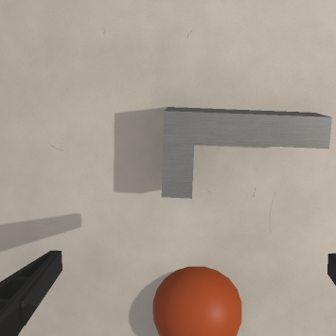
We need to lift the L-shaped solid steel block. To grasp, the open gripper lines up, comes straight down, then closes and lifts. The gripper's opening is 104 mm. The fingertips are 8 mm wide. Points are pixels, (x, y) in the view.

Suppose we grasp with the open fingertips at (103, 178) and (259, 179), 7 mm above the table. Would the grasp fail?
No
